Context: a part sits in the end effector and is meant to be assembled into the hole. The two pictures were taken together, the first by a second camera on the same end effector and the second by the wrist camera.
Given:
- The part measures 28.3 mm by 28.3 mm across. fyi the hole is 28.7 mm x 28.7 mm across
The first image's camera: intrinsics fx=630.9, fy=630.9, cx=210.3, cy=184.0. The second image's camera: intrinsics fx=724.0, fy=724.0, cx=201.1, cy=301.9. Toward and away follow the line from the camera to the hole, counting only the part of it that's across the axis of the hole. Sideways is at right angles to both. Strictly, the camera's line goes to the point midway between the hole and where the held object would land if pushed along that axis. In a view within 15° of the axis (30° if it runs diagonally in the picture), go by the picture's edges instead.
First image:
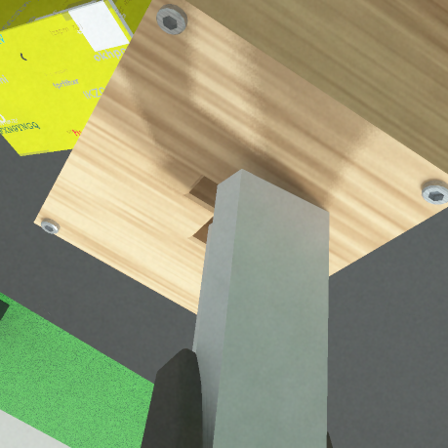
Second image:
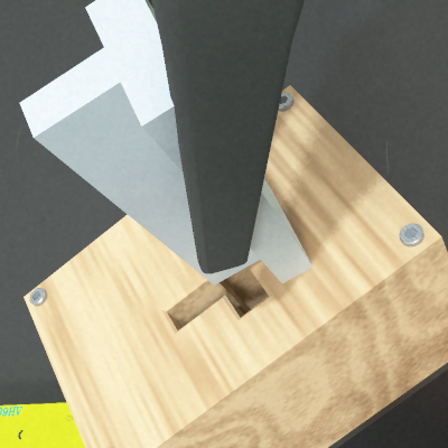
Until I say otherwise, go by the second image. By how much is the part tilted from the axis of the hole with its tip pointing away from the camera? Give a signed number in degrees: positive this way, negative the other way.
+14
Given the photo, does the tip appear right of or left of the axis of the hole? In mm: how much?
17.6 mm right
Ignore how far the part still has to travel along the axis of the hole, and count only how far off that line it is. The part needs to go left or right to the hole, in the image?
Left
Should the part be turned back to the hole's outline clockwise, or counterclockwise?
counterclockwise
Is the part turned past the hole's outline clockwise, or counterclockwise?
clockwise
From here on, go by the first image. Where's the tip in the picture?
(252, 212)
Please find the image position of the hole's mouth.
(224, 226)
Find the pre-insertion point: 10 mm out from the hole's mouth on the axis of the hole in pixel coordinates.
(213, 254)
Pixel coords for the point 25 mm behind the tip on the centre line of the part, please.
(244, 300)
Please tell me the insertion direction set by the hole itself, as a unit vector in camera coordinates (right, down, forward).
[0.32, -0.73, 0.60]
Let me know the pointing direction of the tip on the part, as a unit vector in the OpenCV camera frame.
[0.11, -0.83, 0.54]
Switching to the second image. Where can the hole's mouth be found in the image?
(207, 291)
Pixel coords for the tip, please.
(249, 250)
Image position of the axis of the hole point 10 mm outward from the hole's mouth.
(192, 276)
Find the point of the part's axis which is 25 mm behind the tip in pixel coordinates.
(223, 221)
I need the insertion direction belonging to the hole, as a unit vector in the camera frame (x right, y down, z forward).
[0.45, 0.42, 0.79]
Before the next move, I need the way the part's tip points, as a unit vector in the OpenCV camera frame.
[0.34, 0.24, 0.91]
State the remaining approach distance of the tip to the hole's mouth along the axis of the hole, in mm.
3.9 mm
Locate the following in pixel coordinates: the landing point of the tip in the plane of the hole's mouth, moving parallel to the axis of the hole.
(254, 257)
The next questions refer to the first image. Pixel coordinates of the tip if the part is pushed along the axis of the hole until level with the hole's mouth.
(256, 200)
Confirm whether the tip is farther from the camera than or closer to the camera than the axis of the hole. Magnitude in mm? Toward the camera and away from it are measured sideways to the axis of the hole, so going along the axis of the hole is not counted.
16.9 mm closer
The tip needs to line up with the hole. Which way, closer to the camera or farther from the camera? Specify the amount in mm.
16.9 mm farther
